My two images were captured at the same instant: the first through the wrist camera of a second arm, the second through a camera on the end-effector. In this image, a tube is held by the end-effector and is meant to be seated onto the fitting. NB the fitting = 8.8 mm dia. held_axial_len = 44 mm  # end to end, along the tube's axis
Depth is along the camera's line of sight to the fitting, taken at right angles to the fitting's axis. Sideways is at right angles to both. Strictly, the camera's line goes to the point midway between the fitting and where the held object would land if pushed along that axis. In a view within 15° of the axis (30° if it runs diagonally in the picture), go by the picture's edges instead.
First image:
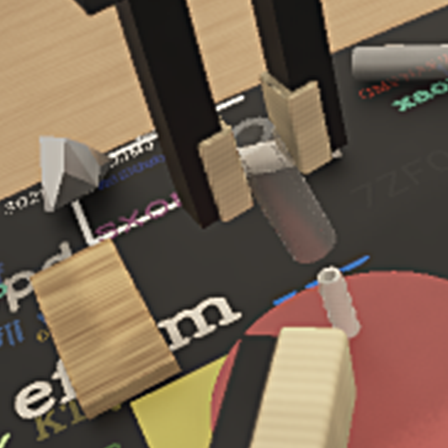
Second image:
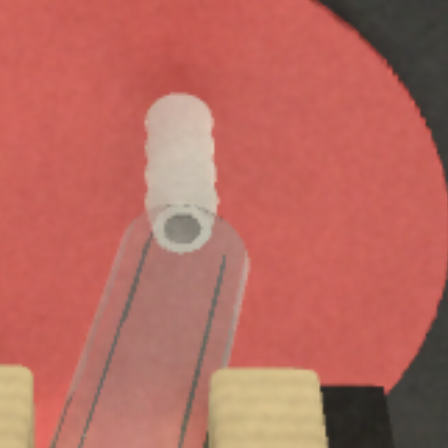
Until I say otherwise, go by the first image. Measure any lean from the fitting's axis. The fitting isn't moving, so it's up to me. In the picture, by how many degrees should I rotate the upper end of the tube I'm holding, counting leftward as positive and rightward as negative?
-10.4°

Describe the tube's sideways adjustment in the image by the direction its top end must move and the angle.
Right, 10.4°

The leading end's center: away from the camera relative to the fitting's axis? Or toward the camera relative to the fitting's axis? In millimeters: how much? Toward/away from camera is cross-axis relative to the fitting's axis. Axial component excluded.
Away, 3.4 mm

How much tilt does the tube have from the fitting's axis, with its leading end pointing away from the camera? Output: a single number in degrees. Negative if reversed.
2.6

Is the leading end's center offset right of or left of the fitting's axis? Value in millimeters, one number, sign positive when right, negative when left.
-1.5

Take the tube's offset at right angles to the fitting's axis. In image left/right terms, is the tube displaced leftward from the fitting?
Yes
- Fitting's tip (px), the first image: [329, 275]
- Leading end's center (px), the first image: [313, 244]
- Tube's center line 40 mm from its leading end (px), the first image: [255, 148]
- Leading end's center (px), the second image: [184, 258]
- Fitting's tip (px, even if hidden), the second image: [182, 229]
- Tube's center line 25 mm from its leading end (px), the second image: [141, 407]
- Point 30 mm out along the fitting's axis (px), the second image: [188, 406]
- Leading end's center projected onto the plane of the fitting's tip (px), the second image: [182, 202]
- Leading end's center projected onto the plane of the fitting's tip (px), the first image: [321, 269]

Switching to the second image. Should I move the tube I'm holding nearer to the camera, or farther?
I should move it farther.

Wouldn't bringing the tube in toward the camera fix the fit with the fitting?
No
